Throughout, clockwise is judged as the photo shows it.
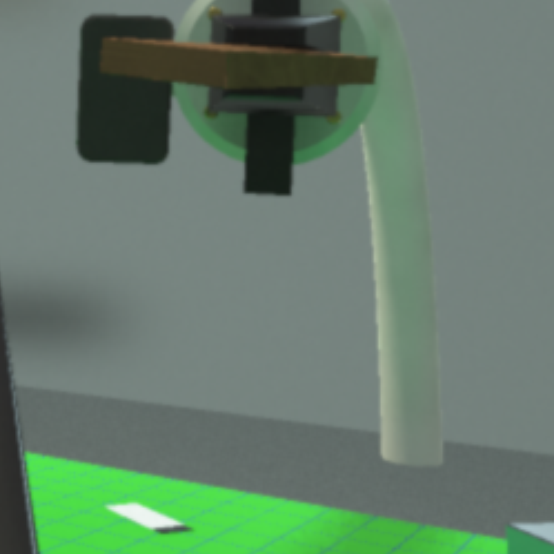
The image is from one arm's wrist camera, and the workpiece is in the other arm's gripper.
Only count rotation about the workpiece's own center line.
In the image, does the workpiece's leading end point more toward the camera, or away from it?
Toward
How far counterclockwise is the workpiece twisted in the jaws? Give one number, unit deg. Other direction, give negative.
-4.6
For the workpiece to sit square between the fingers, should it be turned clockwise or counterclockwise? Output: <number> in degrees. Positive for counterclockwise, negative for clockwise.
4.6
